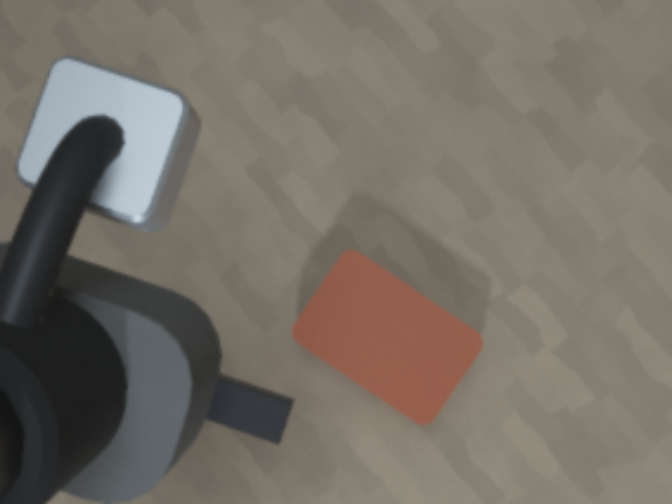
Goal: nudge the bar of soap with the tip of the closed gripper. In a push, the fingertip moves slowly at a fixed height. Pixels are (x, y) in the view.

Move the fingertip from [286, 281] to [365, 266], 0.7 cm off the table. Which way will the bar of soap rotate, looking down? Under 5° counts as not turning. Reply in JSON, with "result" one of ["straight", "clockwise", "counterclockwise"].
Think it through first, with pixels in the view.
In the view, it goes mostly right.
The center of mass is at [387, 338].
The push's line passes above the center of mass.
Pushing right, above the center of mass, turns it clockwise.
Answer: {"result": "clockwise"}
